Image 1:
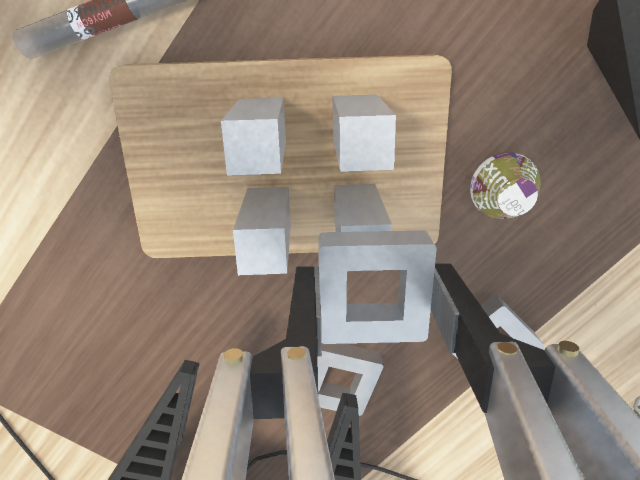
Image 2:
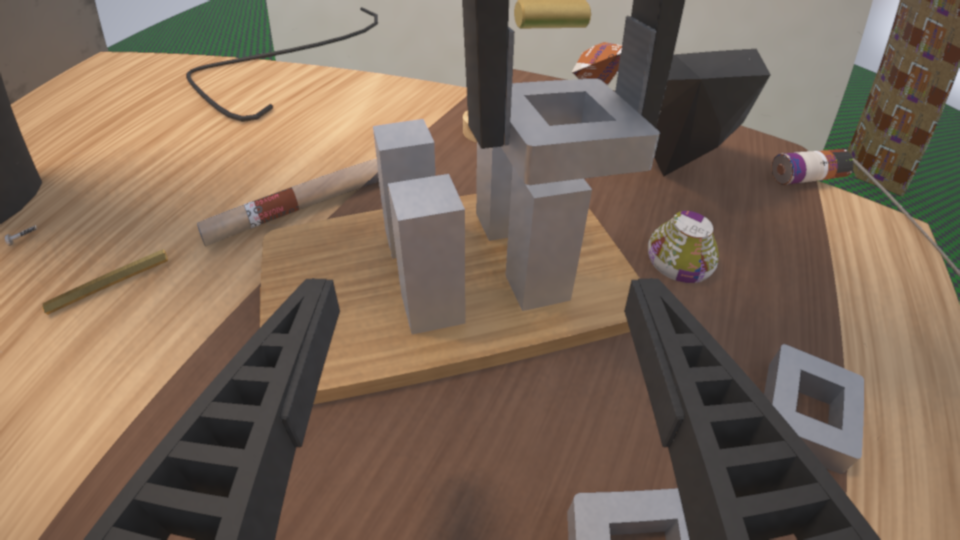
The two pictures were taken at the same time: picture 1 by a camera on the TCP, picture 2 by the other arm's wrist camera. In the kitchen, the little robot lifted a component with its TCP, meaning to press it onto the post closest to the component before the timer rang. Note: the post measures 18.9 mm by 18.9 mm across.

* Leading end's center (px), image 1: [371, 279]
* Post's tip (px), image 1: [366, 248]
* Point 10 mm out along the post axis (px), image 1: [369, 260]
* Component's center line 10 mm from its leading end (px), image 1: [375, 294]
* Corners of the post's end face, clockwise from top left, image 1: [340, 226], [392, 224], [390, 269], [341, 271]
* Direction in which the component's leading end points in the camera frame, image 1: [-0.03, -0.41, 0.91]
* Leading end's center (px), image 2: [564, 143]
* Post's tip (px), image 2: [551, 176]
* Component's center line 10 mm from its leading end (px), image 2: [568, 111]
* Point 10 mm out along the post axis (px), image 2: [554, 148]
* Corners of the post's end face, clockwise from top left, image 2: [512, 164], [566, 157], [592, 189], [534, 198]
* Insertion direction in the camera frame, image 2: [-0.02, 0.73, 0.68]
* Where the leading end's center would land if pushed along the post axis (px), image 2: [559, 185]
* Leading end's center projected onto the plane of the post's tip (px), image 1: [366, 260]
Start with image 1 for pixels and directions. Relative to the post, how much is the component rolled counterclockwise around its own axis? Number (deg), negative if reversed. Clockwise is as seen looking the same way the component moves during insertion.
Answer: -1
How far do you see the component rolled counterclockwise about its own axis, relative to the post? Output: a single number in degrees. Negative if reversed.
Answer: -1
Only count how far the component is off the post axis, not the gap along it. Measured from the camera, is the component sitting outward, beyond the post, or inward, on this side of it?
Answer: Outward
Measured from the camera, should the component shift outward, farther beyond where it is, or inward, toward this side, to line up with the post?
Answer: Inward
